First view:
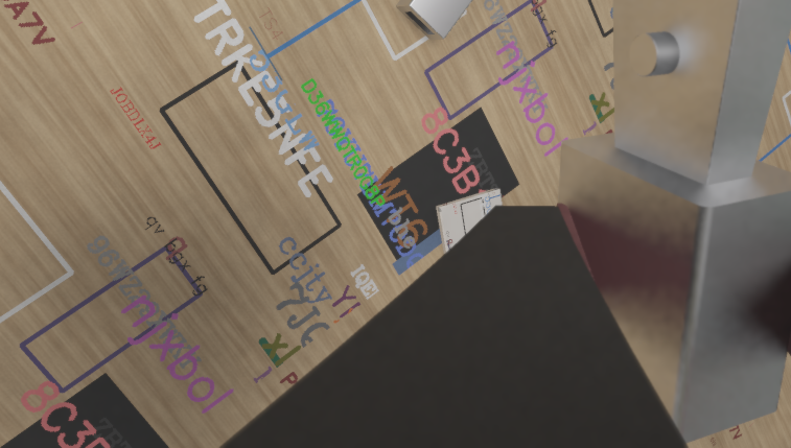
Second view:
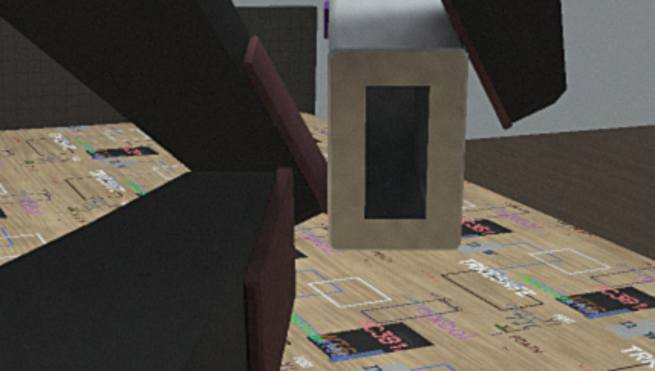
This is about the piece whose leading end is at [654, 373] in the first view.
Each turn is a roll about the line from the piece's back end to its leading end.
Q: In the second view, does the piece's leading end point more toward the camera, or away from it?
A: Toward

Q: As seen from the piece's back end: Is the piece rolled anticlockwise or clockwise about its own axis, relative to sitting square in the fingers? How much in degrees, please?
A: Anticlockwise, 27°

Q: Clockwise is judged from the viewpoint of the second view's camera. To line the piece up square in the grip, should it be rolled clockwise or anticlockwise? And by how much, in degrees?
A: Anticlockwise, 27°

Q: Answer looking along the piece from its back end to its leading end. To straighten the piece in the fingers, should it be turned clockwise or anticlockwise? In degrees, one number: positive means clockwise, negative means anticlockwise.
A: 27

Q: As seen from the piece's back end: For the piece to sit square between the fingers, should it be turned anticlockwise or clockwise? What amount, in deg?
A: Clockwise, 27°
